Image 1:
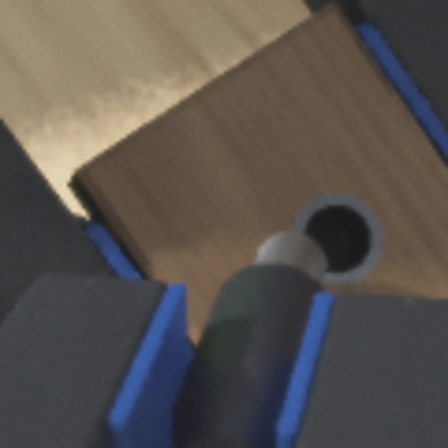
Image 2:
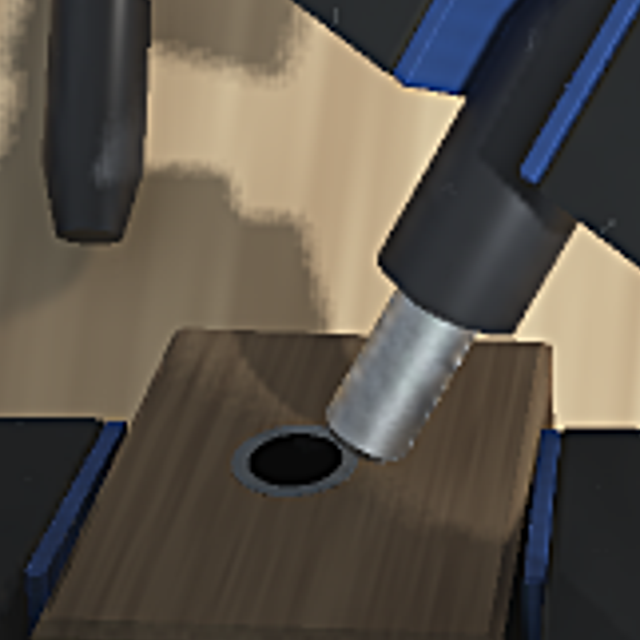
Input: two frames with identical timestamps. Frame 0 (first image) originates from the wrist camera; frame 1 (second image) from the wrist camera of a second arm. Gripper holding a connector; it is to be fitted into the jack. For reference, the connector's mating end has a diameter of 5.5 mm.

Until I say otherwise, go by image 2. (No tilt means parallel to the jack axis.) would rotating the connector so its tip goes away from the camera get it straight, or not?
yes
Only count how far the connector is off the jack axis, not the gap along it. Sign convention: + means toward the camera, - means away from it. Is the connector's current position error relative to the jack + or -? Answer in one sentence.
The error is +.
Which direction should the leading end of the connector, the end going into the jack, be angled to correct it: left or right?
right
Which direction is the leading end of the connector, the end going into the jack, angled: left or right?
left
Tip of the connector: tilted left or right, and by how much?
Left by 31°
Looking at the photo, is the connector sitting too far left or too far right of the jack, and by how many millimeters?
Too far right, 3.9 mm
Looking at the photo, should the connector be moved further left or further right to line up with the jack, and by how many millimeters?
Further left, 3.9 mm
